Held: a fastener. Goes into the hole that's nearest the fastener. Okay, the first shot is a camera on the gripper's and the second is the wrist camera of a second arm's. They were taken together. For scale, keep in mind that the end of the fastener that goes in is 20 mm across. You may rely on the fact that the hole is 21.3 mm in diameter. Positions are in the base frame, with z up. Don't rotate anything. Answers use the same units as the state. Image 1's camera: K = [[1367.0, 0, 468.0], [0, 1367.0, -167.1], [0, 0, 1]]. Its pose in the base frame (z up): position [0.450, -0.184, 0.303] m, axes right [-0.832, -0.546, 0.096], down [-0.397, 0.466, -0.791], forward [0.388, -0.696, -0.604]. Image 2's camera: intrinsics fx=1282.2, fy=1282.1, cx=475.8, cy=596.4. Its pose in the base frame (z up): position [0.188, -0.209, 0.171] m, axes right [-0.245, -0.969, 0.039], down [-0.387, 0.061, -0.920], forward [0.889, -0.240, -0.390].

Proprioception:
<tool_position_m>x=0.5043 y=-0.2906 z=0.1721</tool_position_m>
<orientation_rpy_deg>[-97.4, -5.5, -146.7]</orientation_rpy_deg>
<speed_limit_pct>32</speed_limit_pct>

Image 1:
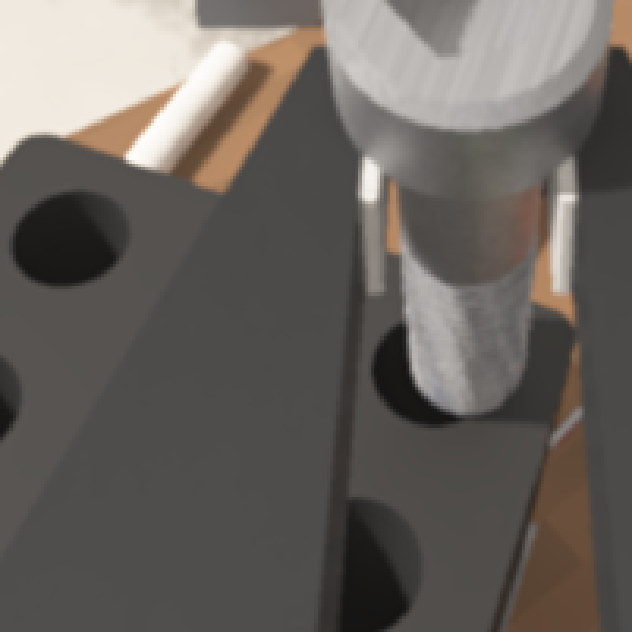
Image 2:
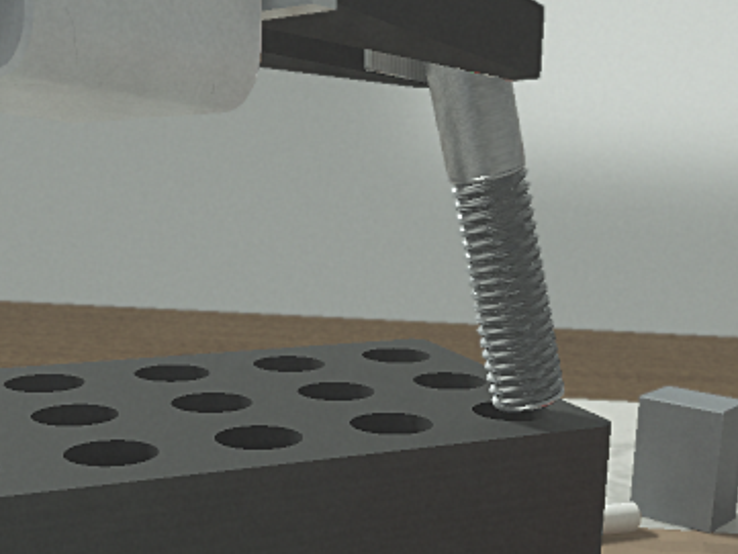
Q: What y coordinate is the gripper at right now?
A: -0.2906 m
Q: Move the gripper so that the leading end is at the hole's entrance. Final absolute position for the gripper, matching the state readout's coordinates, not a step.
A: x=0.5094 y=-0.2875 z=0.1676
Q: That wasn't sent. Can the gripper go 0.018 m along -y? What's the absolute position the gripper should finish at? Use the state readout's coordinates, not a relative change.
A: x=0.5043 y=-0.3086 z=0.1721
